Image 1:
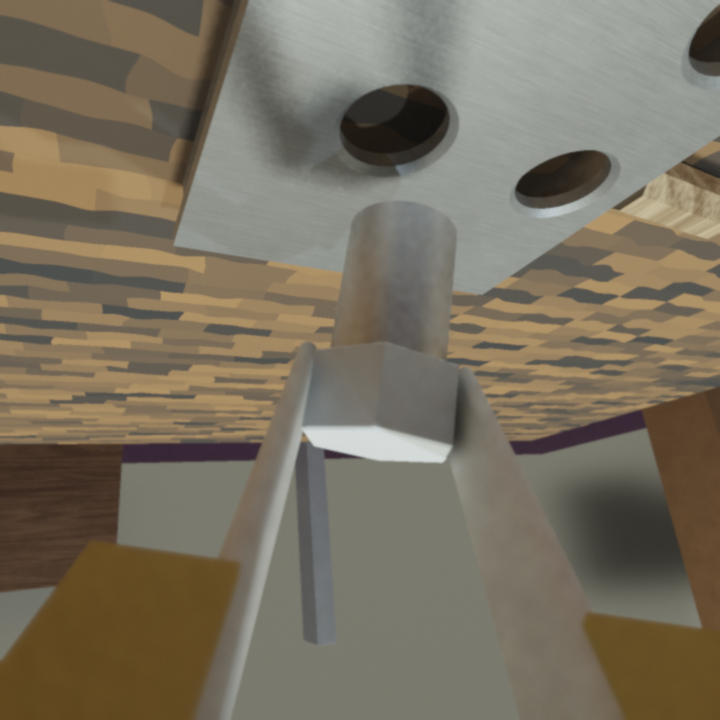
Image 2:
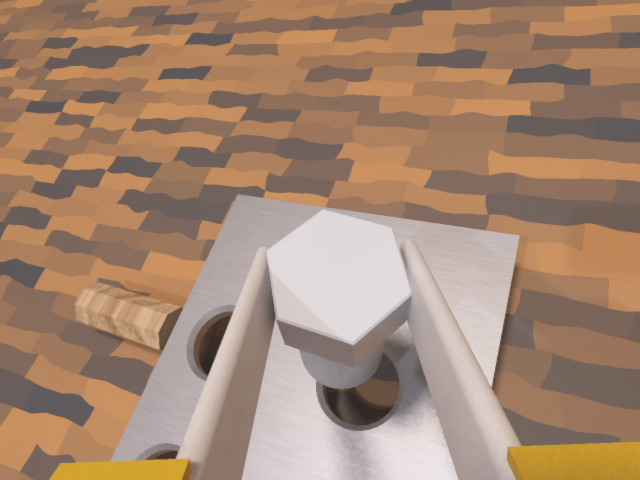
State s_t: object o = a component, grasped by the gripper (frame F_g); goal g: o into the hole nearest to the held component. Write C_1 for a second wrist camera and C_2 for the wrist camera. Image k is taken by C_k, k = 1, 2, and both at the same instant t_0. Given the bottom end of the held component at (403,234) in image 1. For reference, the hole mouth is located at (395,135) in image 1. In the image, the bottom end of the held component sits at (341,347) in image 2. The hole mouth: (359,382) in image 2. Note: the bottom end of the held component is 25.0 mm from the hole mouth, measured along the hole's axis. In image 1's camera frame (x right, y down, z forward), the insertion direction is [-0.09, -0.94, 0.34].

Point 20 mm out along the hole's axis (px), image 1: (404,203)
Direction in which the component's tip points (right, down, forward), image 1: [0.14, -0.93, 0.35]
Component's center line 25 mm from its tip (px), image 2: (339,316)
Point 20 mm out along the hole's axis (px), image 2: (345,367)
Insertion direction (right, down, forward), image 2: [0.28, 0.48, 0.83]
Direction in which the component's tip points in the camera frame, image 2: [0.05, 0.52, 0.85]
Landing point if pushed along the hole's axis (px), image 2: (358,367)
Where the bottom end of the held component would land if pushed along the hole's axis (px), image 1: (392,150)
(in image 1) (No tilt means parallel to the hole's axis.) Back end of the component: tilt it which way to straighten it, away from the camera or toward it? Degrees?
Away from the camera, 3°
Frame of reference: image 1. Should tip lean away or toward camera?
toward
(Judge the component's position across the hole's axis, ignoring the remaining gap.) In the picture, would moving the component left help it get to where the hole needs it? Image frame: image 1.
No
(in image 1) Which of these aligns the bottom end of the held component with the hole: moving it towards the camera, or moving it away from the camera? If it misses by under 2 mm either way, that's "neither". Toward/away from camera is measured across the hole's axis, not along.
Towards
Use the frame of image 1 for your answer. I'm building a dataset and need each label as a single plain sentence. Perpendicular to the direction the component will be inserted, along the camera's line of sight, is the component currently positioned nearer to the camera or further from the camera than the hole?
It is positioned further from the camera.
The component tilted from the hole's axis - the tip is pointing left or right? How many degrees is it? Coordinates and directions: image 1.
13° right
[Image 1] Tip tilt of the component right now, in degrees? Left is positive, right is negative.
-13°
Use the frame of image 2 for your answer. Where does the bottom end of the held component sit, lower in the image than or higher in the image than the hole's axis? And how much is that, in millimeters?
5.2 mm higher
